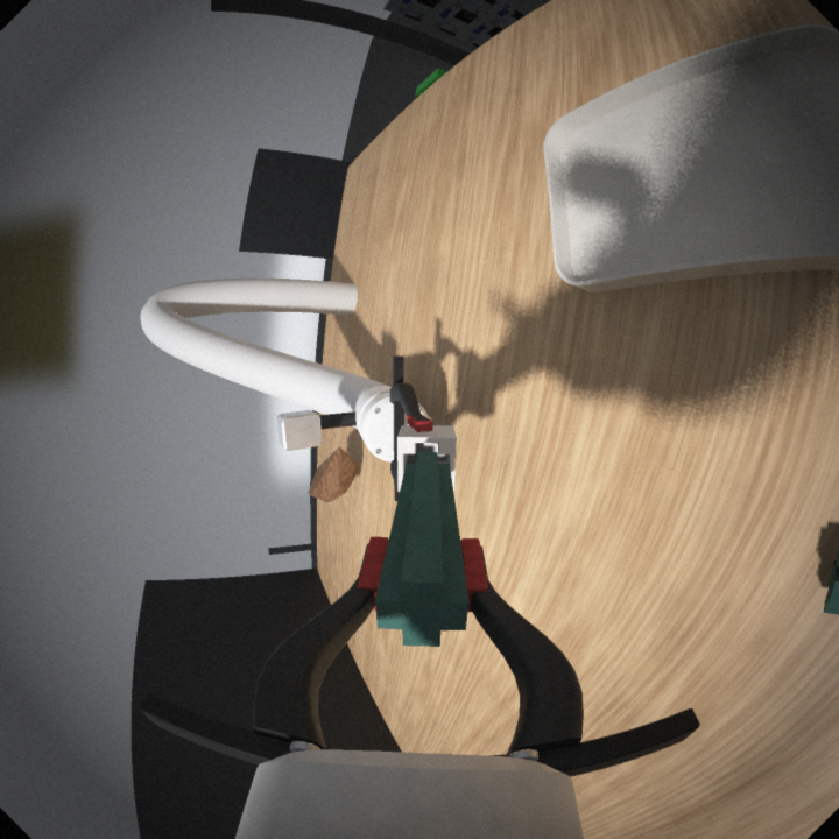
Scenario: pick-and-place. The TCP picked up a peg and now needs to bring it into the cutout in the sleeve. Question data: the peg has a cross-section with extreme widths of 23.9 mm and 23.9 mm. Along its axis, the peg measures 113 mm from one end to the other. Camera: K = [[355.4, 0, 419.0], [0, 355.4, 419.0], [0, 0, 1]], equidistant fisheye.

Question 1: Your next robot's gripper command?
It's lined up and straight, so push it straight in.
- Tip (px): [427, 472]
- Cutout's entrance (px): [426, 465]
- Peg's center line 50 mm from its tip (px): [426, 512]
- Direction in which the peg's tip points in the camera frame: [0.03, -0.20, 0.98]
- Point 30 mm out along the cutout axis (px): [425, 484]
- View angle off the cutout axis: 19 degrees
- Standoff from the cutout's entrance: 11.9 mm
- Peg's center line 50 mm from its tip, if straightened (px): [426, 512]
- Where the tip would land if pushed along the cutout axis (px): [427, 465]
